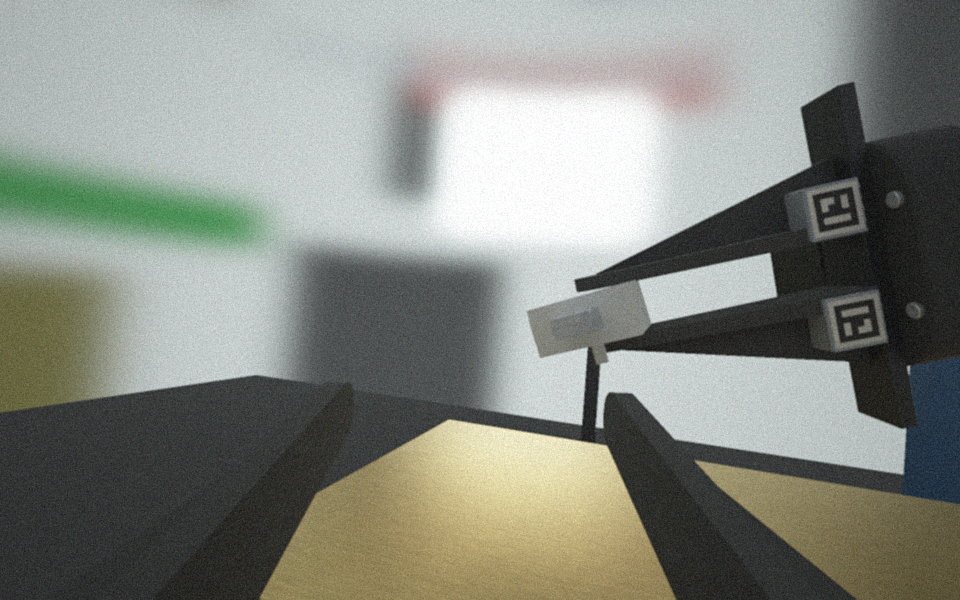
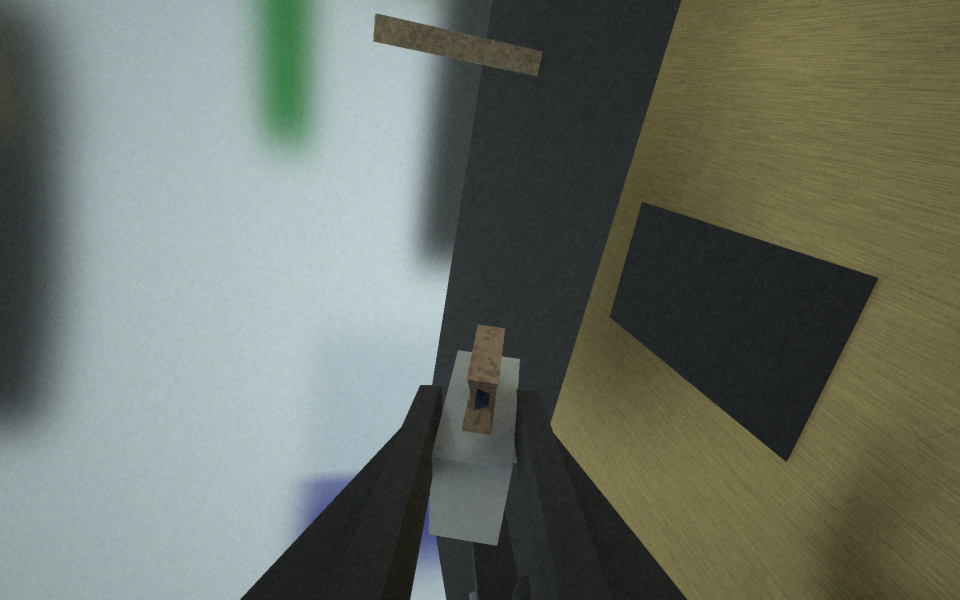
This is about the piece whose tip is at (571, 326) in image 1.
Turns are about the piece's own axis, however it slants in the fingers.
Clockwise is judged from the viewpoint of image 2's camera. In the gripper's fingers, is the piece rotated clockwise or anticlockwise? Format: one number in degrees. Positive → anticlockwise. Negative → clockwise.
-5
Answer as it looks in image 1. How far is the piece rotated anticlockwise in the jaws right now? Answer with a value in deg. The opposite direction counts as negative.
5
